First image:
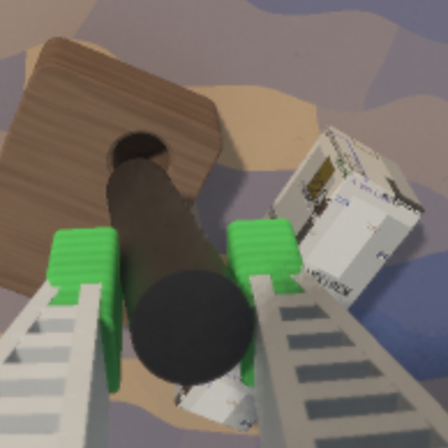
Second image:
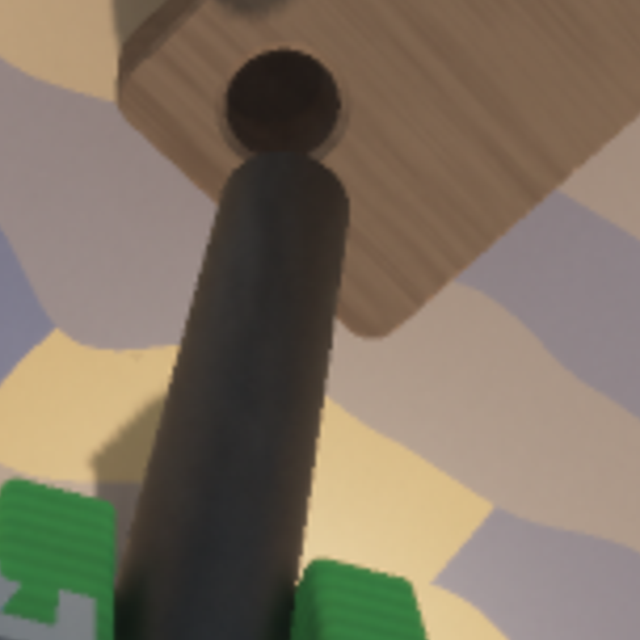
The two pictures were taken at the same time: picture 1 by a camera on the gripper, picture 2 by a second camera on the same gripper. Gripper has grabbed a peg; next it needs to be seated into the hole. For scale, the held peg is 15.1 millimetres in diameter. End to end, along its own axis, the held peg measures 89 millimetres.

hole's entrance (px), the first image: (140, 162)
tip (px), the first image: (139, 191)
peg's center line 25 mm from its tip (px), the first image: (148, 214)
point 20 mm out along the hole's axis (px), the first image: (139, 198)
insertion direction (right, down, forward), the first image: [-0.04, -0.50, 0.87]
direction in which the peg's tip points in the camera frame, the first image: [-0.13, -0.22, 0.97]
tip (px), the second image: (285, 208)
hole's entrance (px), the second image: (283, 107)
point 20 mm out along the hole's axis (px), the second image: (297, 147)
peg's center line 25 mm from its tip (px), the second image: (258, 336)
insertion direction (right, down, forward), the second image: [-0.04, -0.50, 0.87]
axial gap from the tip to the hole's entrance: 27.0 mm
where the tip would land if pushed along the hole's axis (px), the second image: (267, 146)
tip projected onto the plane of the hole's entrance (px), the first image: (140, 142)
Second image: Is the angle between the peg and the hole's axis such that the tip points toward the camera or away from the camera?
toward
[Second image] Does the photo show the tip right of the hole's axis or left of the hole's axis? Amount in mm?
3.5 mm left
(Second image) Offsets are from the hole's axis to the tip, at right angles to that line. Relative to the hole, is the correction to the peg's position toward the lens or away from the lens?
Toward the lens
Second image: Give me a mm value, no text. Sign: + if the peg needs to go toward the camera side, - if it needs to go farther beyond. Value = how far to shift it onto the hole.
4.5
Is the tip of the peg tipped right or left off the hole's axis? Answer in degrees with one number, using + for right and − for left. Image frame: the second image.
14
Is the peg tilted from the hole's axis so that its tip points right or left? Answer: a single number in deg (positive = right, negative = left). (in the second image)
14
